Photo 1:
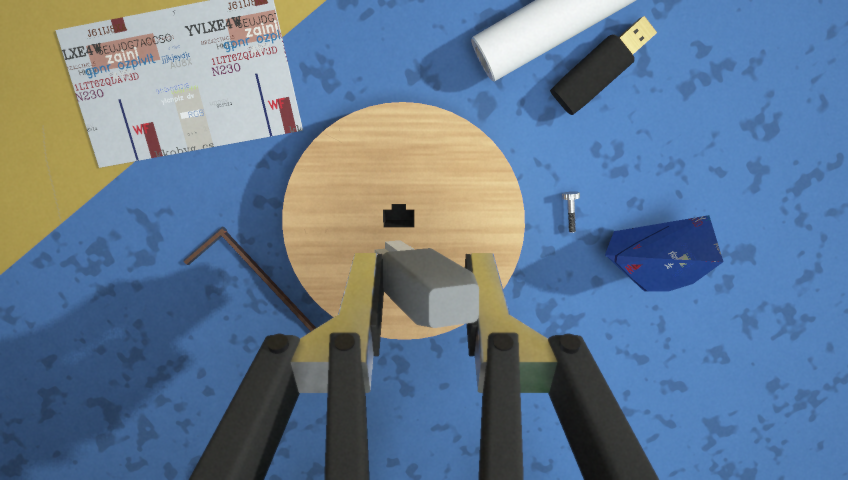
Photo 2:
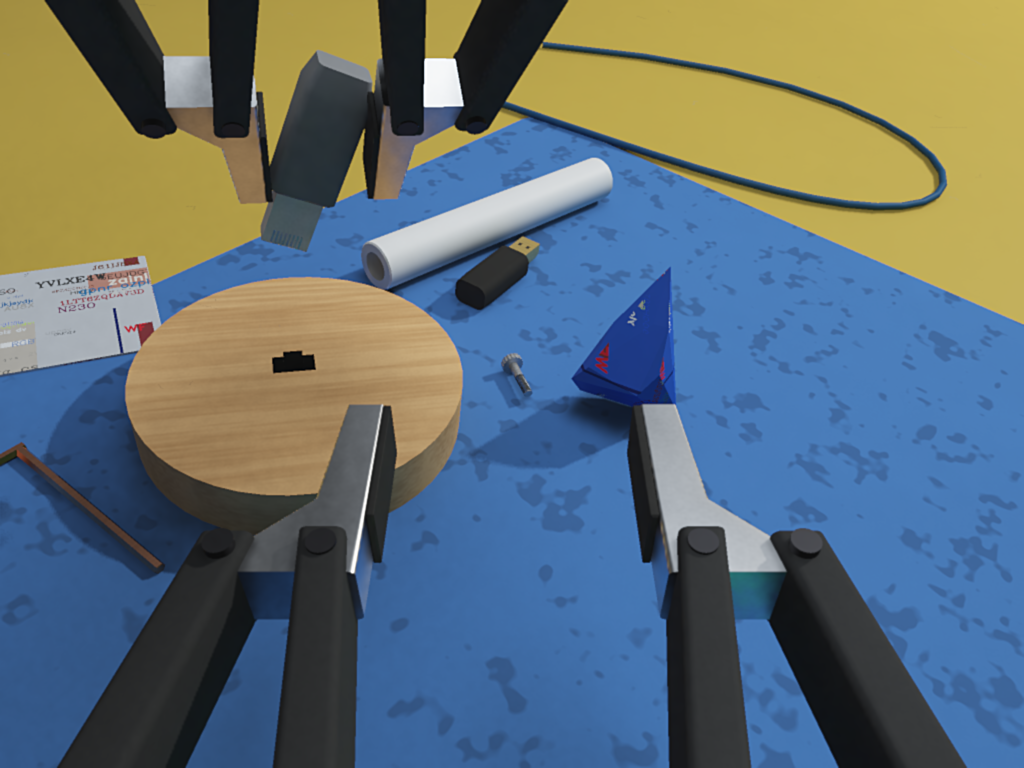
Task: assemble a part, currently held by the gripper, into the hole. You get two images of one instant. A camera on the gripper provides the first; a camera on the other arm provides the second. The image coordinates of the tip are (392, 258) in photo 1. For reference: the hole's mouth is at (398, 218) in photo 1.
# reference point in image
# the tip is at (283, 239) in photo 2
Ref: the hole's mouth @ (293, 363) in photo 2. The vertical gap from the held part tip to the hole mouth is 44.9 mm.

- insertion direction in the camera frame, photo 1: [0.00, -0.24, 0.97]
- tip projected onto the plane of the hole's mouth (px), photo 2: (294, 371)

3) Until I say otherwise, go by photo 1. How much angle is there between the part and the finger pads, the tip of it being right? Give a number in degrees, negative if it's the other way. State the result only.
-21
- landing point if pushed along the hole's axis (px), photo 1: (399, 227)
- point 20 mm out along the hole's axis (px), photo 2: (289, 309)

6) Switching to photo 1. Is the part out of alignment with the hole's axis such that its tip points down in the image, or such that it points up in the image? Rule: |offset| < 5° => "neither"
neither

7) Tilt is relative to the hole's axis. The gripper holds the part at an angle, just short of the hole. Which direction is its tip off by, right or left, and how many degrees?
Left, 21 degrees

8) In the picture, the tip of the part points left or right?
left
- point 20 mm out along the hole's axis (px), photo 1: (396, 229)
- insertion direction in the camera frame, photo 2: [-0.11, 0.74, 0.66]
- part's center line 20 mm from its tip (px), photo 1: (414, 274)

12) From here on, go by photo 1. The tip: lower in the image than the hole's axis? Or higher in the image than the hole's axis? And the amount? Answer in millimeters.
3.5 mm lower

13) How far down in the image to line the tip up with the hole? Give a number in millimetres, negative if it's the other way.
-3.5
